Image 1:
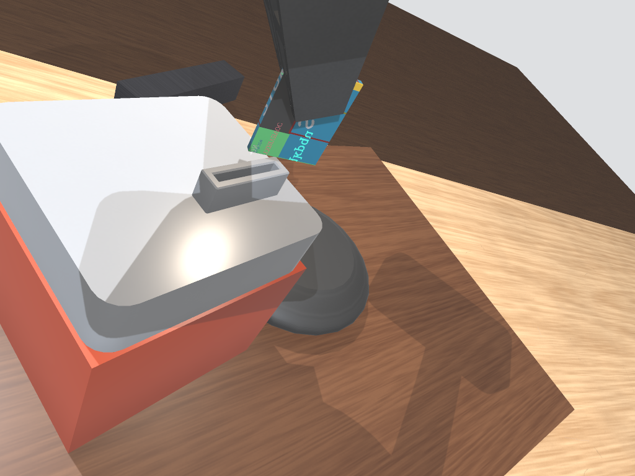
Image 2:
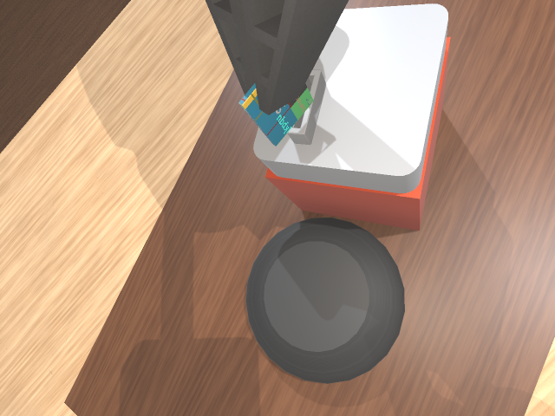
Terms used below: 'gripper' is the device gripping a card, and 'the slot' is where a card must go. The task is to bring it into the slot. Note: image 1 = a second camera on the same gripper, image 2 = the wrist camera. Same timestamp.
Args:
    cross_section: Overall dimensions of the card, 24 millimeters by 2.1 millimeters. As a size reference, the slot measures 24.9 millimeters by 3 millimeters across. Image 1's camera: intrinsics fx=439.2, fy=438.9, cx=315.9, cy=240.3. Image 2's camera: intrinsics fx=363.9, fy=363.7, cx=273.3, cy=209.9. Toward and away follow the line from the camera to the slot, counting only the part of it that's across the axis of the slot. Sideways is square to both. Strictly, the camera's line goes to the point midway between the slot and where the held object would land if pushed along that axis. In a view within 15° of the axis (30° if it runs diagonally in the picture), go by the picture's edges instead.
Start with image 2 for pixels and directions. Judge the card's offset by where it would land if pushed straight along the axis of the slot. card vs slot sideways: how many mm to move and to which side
8.2 mm, right
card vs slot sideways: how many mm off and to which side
8.2 mm, left
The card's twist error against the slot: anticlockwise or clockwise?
The twist error is clockwise.
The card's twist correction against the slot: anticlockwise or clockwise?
The twist correction is anticlockwise.
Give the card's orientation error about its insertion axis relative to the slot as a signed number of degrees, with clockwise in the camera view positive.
27°
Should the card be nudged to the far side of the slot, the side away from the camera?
Yes
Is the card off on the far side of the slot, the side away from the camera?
No
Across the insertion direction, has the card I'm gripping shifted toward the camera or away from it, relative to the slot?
It has shifted toward the camera.
